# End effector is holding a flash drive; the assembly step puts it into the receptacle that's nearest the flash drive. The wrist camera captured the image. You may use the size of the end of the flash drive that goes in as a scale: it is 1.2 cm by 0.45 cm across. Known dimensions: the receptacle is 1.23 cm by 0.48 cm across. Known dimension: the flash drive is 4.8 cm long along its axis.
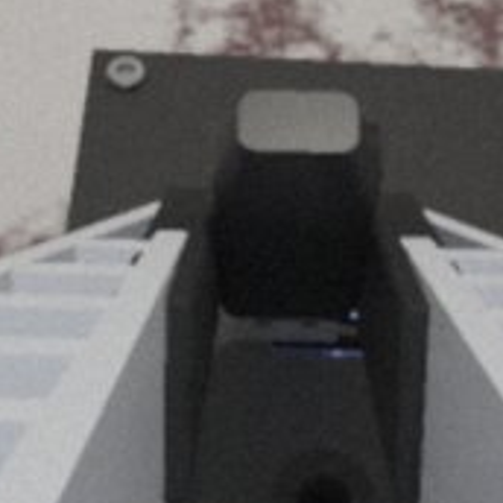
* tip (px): (285, 323)
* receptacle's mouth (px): (322, 332)
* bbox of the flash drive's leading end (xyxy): [235, 304, 335, 342]
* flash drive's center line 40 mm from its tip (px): (295, 163)
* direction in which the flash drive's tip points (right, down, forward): [0.00, 0.48, 0.88]
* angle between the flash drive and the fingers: 38°
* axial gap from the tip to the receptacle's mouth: 3.2 mm
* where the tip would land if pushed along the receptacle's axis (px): (284, 335)
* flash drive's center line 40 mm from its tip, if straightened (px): (313, 117)
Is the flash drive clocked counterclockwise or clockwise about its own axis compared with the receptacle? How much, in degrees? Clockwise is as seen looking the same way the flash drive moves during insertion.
0°
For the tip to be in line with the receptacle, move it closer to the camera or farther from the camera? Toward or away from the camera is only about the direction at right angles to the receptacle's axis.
farther
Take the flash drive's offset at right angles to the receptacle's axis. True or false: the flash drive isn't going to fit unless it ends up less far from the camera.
False
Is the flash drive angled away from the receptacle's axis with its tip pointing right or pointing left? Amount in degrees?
right, 1°
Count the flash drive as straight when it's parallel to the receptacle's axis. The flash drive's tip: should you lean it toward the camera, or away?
toward
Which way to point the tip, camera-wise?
Toward the camera.
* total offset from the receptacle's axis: 4.8 mm
